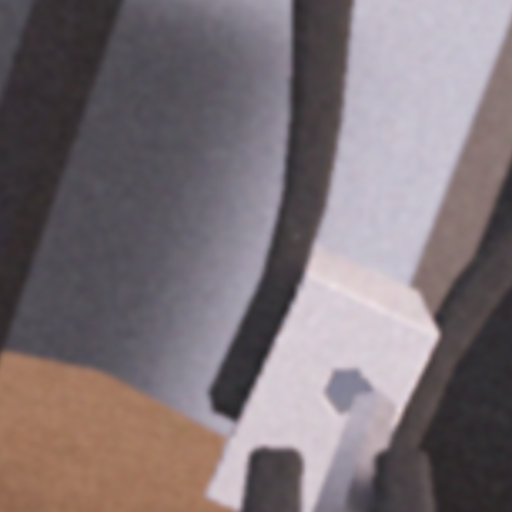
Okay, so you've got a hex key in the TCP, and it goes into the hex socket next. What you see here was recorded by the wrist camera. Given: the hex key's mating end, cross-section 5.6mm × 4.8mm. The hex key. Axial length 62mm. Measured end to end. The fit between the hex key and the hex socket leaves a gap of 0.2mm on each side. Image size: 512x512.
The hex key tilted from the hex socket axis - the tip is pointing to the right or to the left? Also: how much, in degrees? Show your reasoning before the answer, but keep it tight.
Tip at (373,412)
30 mm back along its center line: (349,488)
If it were straight, that would be at (379,471)
The difference has a component of 30.2 px to the left
At about 10.88 px/mm, that's 30.2 / 10.88 = 2.8 mm
Its tail end leans asin(2.8 / 30) = 5° that way, so its tip points to the right
Answer: 5° right
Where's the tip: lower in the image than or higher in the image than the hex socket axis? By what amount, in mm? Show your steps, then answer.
Tip at (373,412), hex socket at (347,391)
Gap along the axis ≈ 9.6 mm
Pushed straight in, it lands at (372,397)
Its miss has a component of 5.6 px toward the bottom of the picture
Scale that way ≈ 8.37 px/mm
Offset = 5.6 / 8.37 = 0.7 mm
Answer: 0.7 mm lower
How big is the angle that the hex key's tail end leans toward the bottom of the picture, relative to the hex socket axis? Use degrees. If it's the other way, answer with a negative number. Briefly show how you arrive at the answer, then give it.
Tip at (373,412)
30 mm back along its center line: (349,488)
If it were straight, that would be at (379,471)
The difference has a component of 17.5 px toward the bottom of the picture
At about 10.6 px/mm, that's 17.5 / 10.6 = 1.7 mm
Its tail end leans asin(1.7 / 30) = 3° that way, so its tip points toward the top of the picture
Answer: 3
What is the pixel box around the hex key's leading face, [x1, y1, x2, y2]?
[350, 389, 397, 434]
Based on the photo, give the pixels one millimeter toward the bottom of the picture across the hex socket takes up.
8.4
